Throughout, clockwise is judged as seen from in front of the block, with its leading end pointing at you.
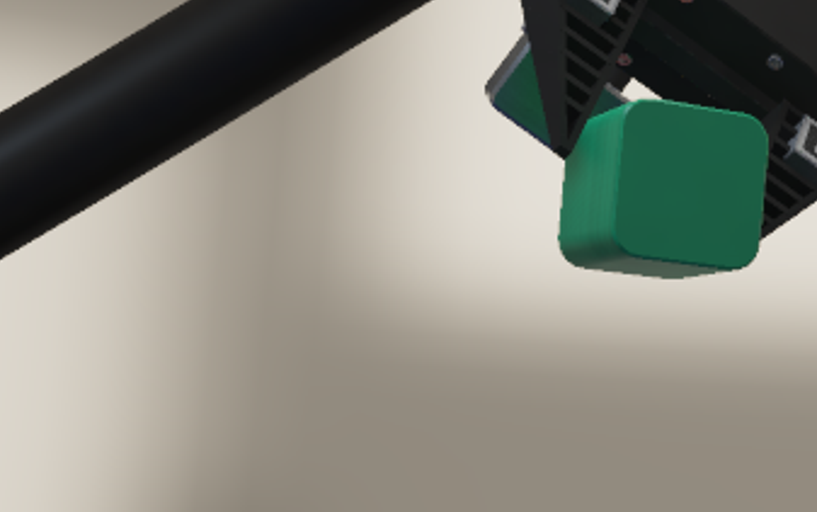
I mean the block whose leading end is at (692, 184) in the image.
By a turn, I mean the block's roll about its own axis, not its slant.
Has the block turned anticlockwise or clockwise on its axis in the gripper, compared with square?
anticlockwise
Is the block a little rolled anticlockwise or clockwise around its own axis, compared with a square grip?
anticlockwise
